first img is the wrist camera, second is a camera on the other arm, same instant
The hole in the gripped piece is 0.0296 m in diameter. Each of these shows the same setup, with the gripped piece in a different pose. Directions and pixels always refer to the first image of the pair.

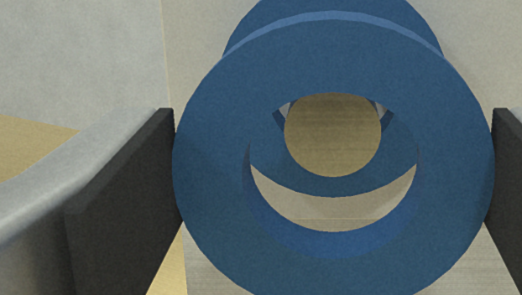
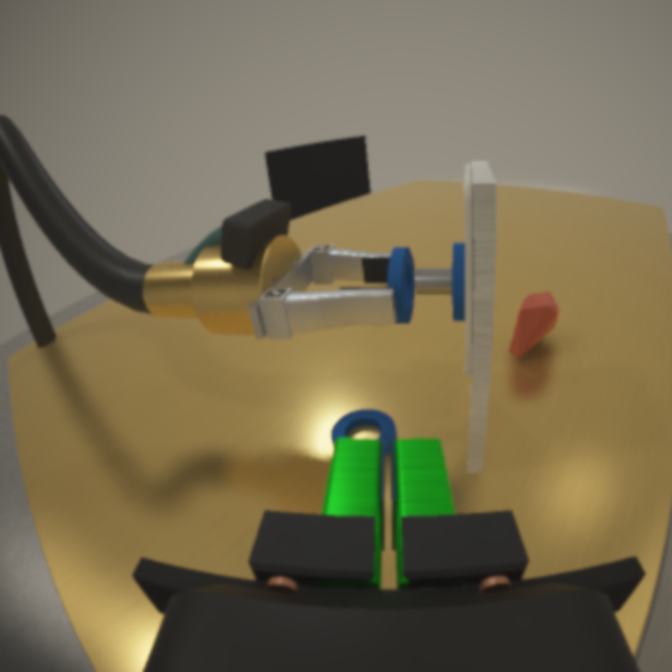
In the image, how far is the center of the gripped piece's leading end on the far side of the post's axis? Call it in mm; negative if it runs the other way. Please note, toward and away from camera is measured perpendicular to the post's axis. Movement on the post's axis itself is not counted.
2.7

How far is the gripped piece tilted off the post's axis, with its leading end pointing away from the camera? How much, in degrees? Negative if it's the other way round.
0

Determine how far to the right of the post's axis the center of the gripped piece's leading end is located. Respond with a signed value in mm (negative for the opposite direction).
0.2
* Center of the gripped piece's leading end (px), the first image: (333, 158)
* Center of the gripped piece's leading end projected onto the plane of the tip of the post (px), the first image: (333, 146)
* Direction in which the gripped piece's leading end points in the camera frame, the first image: [0.01, -0.31, 0.95]
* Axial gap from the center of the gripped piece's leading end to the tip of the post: 5.5 mm

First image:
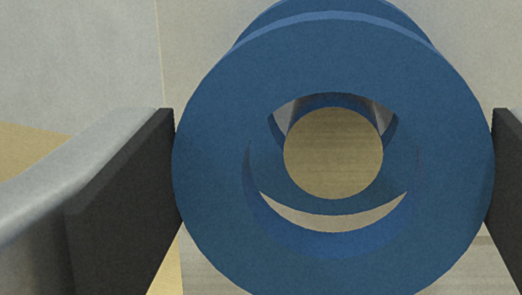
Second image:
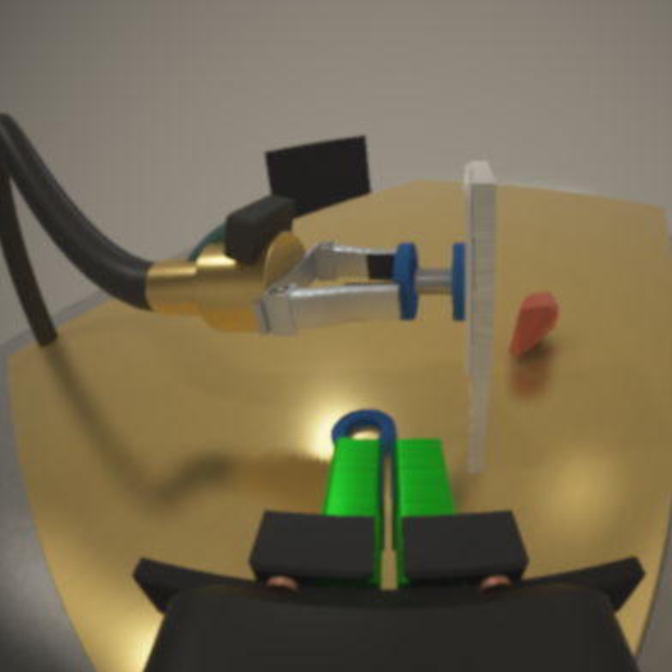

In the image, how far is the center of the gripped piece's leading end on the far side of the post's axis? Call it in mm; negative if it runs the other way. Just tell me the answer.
0.0

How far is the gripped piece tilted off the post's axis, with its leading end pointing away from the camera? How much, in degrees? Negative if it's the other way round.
0

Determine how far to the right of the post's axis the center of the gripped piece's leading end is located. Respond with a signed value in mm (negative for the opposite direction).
0.0
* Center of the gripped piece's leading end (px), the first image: (333, 158)
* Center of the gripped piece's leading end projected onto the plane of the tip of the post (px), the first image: (333, 154)
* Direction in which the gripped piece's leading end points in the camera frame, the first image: [0.00, -0.30, 0.95]
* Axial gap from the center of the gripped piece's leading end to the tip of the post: 1.8 mm

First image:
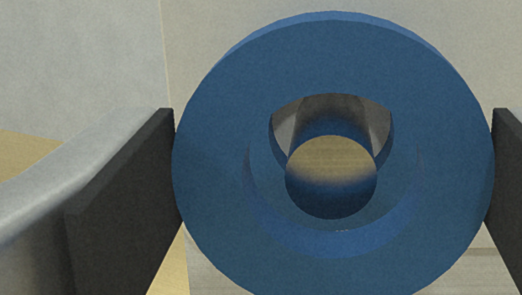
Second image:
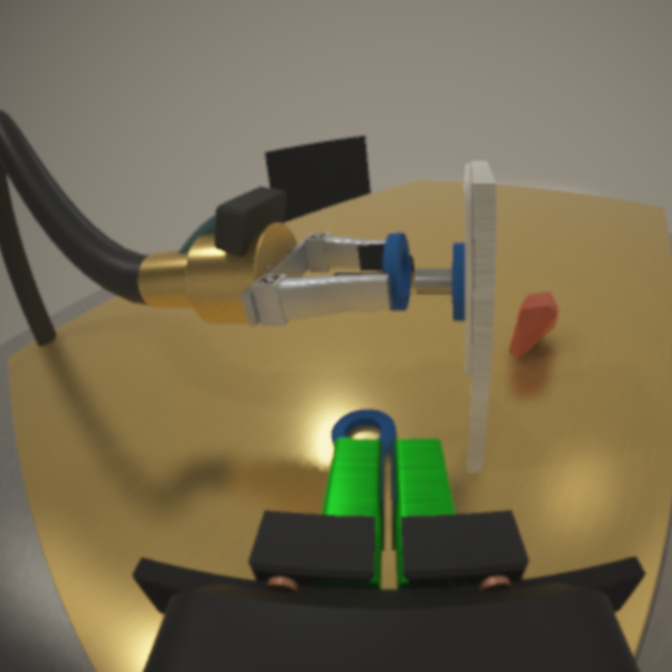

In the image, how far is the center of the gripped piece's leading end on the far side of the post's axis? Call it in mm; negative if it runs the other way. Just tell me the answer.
-7.4

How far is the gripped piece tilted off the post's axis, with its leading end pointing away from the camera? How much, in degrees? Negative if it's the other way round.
-1

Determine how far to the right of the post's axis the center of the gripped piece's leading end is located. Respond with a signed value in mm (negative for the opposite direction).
0.4
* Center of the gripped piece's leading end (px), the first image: (333, 157)
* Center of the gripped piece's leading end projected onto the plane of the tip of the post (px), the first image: (333, 142)
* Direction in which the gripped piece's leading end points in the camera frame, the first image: [0.00, -0.32, 0.95]
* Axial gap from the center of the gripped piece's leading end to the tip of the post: 7.4 mm

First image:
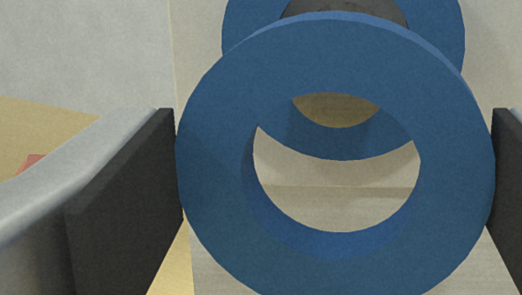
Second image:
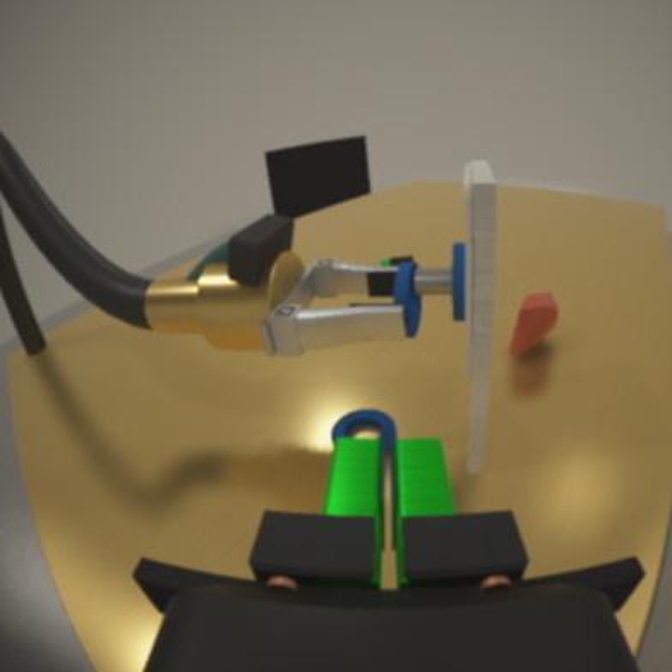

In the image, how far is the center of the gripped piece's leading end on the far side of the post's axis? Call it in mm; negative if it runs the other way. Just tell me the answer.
13.9

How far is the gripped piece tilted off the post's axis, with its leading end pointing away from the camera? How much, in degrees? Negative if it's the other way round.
0
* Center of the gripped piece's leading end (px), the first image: (335, 158)
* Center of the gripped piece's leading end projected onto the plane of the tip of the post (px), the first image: (335, 154)
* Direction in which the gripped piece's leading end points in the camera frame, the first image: [0.10, -0.30, 0.95]
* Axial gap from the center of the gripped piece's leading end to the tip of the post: 1.9 mm

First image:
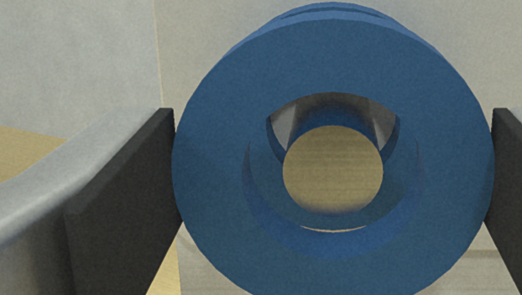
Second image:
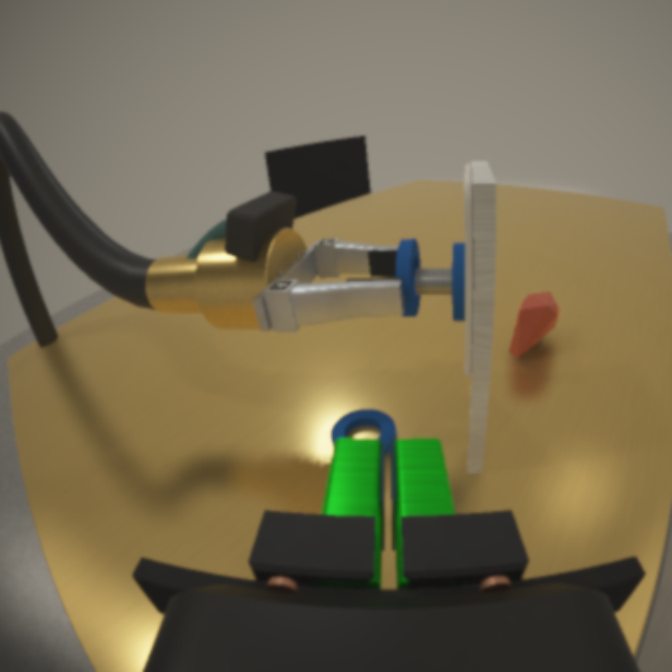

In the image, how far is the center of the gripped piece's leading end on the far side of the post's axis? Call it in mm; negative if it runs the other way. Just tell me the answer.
-2.8

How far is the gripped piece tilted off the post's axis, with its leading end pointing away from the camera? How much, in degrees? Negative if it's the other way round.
0

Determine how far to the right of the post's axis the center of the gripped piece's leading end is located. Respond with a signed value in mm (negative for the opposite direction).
0.1
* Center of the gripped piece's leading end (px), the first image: (333, 158)
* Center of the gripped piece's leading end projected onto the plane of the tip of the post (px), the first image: (333, 157)
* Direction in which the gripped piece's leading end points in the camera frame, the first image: [0.00, -0.30, 0.95]
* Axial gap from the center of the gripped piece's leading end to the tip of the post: 0.2 mm
